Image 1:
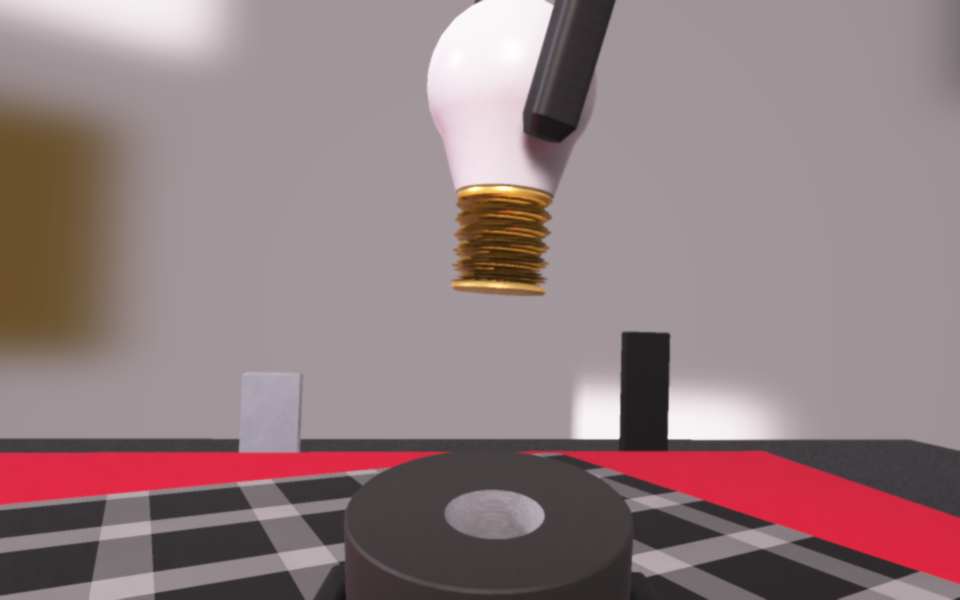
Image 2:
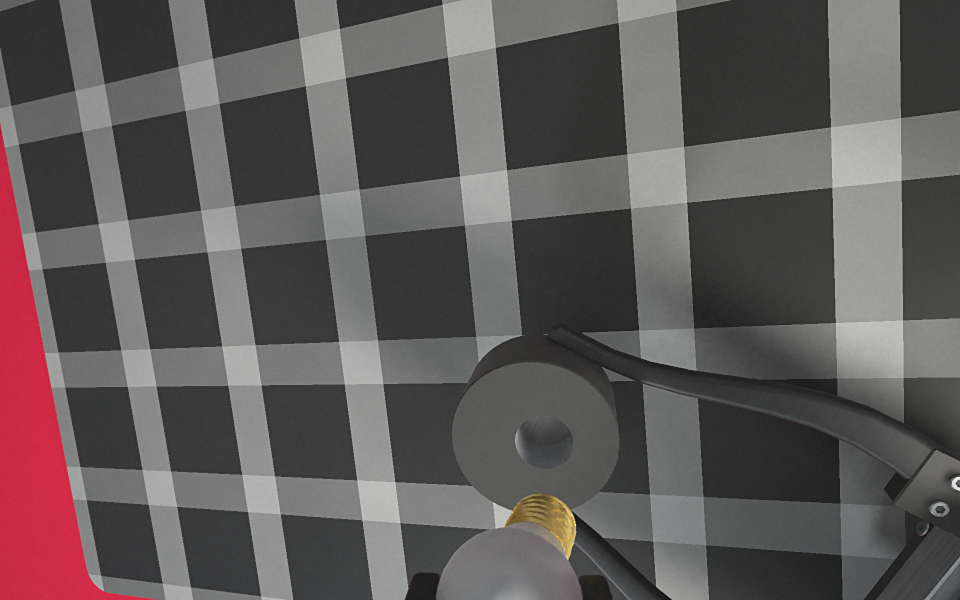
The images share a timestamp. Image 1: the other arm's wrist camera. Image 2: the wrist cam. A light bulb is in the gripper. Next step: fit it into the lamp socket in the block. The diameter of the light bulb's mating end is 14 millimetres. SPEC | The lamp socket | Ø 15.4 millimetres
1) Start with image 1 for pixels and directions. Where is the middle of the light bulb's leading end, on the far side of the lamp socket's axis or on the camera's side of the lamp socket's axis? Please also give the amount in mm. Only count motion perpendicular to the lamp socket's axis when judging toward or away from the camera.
2.2 mm to the camera's side
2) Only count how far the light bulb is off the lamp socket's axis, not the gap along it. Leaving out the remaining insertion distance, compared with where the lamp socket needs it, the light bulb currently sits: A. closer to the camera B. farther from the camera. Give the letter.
A
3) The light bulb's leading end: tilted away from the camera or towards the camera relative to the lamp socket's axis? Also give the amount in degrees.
10 degrees towards
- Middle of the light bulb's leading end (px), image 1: (498, 292)
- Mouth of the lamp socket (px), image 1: (494, 512)
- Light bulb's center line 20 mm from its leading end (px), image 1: (507, 153)
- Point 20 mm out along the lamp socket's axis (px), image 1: (496, 387)
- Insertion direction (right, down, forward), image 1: [-0.01, 0.99, 0.15]
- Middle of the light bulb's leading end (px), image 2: (544, 522)
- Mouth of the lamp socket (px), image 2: (544, 442)
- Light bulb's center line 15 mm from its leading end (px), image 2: (528, 560)
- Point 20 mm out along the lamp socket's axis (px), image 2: (539, 482)
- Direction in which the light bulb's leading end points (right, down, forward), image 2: [0.30, -0.12, 0.95]
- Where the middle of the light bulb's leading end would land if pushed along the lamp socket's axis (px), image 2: (551, 445)
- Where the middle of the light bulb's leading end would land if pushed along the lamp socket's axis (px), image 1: (494, 519)
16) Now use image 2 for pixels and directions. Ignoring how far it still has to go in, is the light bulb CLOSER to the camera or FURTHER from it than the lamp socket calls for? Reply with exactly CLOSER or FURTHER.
FURTHER
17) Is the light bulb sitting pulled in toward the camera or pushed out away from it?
Pushed out away from the camera, 0.7 mm.
